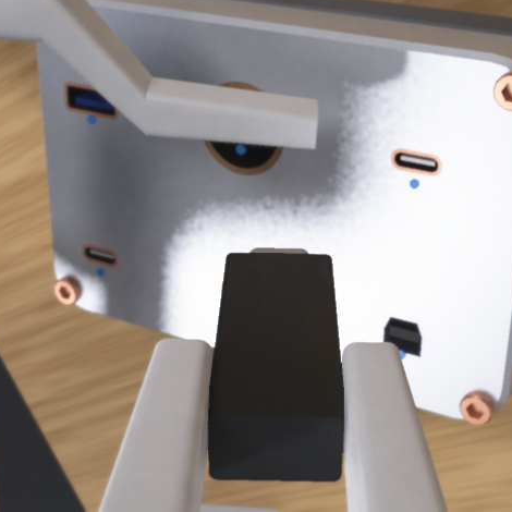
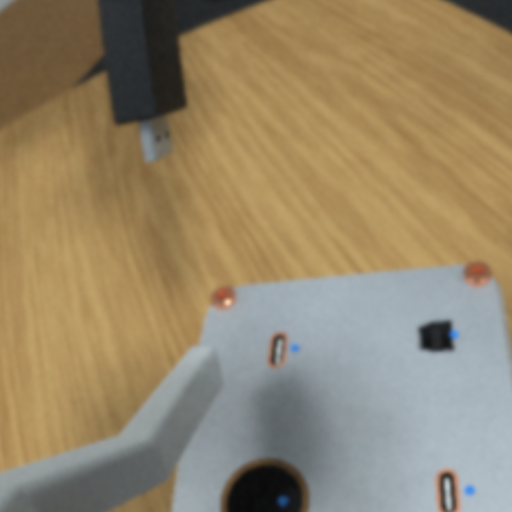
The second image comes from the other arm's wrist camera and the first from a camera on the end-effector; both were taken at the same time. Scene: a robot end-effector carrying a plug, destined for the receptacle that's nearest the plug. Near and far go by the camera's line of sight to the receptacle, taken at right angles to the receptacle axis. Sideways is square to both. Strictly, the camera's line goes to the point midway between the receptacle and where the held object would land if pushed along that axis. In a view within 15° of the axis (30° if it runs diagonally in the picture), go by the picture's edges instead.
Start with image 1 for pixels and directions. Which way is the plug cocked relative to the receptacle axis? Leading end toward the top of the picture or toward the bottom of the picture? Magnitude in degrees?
up, 1 deg

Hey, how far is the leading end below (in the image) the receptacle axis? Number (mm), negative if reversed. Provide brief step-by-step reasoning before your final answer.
Leading end at [279, 255], receptacle at [416, 162]
Gap along the axis ≈ 57.0 mm
Pushed straight in, it lands at [422, 136]
Its miss has a component of 27.0 px toward the top of the picture
Scale that way ≈ 5.14 px/mm
Offset = 27.0 / 5.14 = 5.3 mm
Final answer: -5.3

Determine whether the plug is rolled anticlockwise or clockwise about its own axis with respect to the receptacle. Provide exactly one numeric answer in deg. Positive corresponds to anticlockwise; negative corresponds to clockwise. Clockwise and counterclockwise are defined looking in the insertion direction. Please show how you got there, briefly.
Across its leading end, its midline runs from [249, 254] to [308, 255]
Matched to the receptacle, that would run from [249, 254] to [308, 255]
So it's rolled about 0°
Final answer: 0

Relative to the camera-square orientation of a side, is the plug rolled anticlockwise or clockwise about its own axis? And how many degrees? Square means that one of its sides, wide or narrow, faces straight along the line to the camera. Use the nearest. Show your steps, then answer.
Across its leading end, its midline runs from [249, 254] to [308, 255]
Square to the camera, that would run from [249, 254] to [308, 255]
So it's rolled about 0°
Final answer: 0 deg

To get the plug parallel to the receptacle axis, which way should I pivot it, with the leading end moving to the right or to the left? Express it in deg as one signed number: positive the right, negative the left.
27
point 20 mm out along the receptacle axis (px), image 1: [374, 198]
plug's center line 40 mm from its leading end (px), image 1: [275, 431]
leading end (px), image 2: [159, 157]
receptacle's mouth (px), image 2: [277, 349]
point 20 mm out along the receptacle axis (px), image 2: [250, 296]
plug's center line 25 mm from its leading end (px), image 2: [138, 11]
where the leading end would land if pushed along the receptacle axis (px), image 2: [257, 348]

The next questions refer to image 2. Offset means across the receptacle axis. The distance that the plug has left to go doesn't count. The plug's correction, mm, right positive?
4.2 mm

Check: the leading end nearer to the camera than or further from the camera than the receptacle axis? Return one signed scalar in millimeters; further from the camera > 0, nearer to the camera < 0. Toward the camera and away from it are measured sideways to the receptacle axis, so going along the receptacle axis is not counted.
3.3

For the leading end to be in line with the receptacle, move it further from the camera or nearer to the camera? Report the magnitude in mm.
nearer, 3.3 mm
